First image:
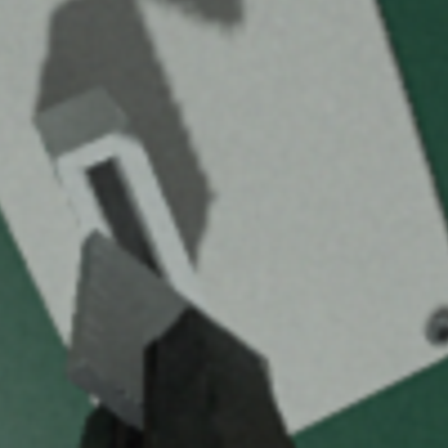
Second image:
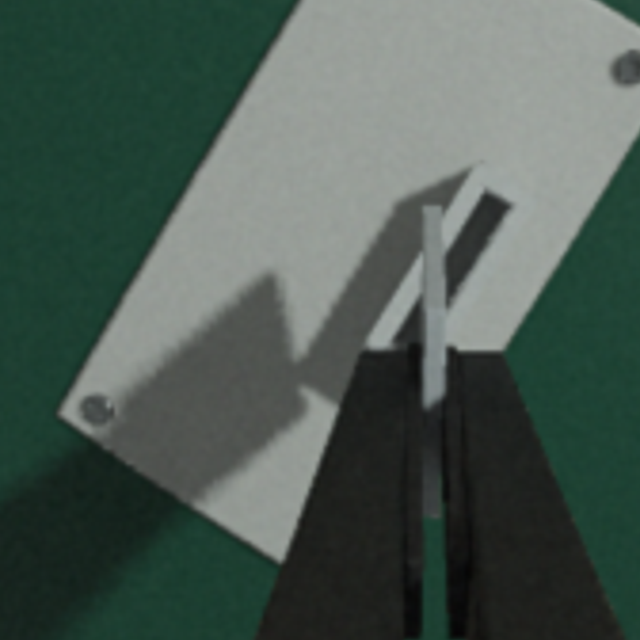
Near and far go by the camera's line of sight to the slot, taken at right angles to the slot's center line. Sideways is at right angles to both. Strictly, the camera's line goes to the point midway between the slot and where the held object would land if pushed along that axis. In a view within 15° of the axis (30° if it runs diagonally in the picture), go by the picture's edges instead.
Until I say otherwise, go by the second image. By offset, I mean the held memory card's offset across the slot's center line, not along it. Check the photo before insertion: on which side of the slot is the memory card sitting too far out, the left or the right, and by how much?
The left, 0.9 mm
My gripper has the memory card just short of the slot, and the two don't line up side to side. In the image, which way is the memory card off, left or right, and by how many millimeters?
Left, 0.9 mm
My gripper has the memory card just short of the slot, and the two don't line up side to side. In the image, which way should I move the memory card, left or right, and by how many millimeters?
Right, 0.9 mm
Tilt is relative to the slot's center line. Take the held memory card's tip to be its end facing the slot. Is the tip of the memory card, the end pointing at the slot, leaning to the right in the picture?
No
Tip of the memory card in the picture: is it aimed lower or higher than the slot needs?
higher
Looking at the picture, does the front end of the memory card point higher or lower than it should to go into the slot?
higher
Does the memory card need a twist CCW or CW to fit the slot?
It needs a 29° twist CW.
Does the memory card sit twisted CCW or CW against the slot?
It sits twisted 29° CCW.
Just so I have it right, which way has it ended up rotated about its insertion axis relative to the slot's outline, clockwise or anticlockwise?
Anticlockwise
